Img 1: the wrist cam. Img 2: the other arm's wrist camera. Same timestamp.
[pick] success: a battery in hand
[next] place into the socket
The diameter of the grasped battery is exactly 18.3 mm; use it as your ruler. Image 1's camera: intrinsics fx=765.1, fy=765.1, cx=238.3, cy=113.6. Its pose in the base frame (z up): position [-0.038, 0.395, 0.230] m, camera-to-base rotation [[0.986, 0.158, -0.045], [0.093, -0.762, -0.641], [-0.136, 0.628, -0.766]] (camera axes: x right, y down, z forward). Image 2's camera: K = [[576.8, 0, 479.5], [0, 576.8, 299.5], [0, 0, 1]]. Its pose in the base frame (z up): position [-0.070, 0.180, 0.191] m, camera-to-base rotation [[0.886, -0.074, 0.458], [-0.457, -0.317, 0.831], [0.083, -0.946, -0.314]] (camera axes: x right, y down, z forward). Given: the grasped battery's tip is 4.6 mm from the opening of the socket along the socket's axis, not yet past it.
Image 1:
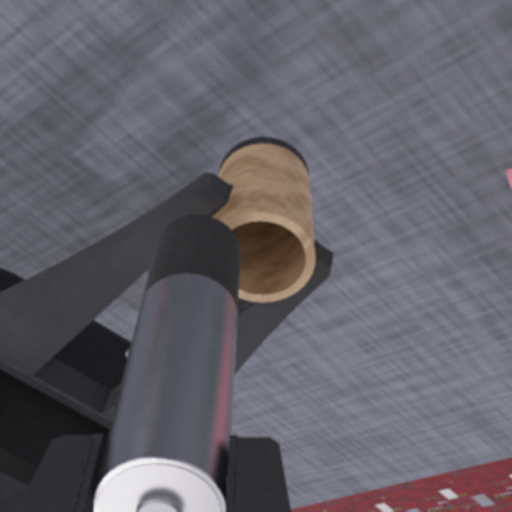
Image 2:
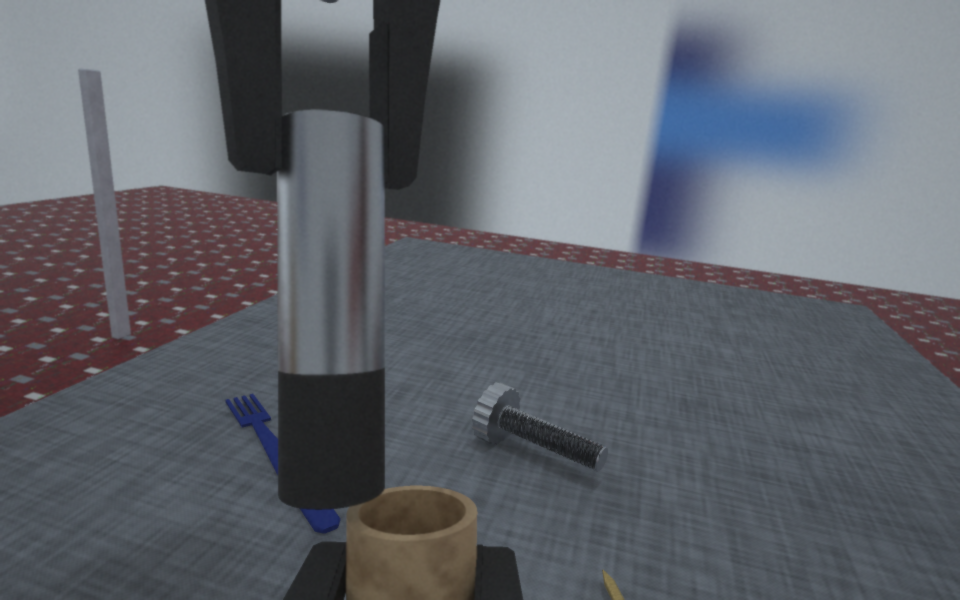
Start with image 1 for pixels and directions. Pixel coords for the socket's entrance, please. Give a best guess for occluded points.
(261, 258)
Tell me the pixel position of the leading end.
(198, 251)
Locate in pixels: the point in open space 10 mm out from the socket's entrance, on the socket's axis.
(260, 287)
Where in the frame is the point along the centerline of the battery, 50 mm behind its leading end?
(172, 427)
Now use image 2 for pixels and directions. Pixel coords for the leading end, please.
(332, 492)
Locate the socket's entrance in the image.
(412, 510)
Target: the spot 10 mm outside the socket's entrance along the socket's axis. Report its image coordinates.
(413, 456)
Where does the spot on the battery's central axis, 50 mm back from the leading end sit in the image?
(332, 209)
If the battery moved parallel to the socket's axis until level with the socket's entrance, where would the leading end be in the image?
(332, 517)
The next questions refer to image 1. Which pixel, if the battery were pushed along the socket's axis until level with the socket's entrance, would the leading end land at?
(200, 239)
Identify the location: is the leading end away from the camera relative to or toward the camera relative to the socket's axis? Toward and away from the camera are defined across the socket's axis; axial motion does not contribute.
Toward
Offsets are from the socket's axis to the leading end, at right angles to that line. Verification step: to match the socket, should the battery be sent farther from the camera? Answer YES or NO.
YES
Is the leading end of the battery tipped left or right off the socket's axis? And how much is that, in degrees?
Left, 1°
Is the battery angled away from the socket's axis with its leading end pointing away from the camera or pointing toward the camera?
Away
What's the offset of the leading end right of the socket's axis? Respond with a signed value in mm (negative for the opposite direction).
-13.8
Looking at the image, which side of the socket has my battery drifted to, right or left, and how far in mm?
Left, 13.8 mm
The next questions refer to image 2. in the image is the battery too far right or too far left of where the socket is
too far left
